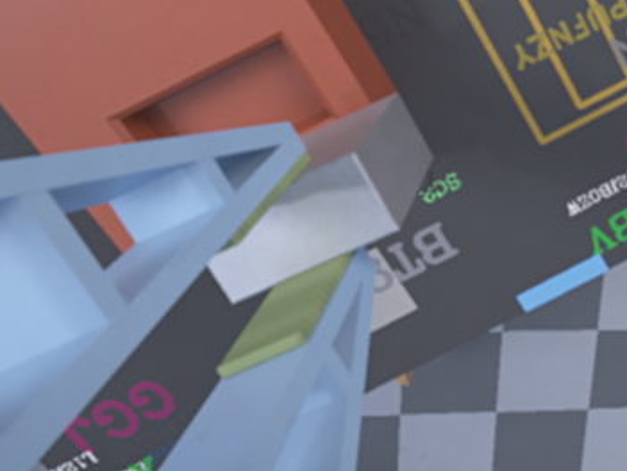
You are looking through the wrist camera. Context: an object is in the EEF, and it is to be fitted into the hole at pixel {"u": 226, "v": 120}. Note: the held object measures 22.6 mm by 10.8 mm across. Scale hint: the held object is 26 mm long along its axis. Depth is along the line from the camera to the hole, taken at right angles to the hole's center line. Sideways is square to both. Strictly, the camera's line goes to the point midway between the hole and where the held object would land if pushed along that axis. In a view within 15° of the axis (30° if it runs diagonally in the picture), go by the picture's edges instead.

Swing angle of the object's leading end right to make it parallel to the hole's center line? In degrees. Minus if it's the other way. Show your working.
Leading end at [346, 156]
20 mm back along its center line: [305, 210]
If it were straight, that would be at [331, 218]
The difference has a component of 26.1 px left
At about 8.33 px/mm, that's 26.1 / 8.33 = 3.1 mm
Its rear end leans asin(3.1 / 20) = 9° that way, so its leading end points right
Final answer: -9
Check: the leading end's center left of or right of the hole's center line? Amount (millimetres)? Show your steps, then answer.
Leading end at [346, 156], hole at [226, 120]
Gap along the axis ≈ 1.9 mm
Pushed straight in, it lands at [348, 151]
Its miss has a component of 124.1 px right
Scale that way ≈ 7.28 px/mm
Offset = 124.1 / 7.28 = 17.0 mm
Final answer: 17.0 mm right
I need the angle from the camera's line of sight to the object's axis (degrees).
24
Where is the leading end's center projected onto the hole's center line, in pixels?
[223, 125]
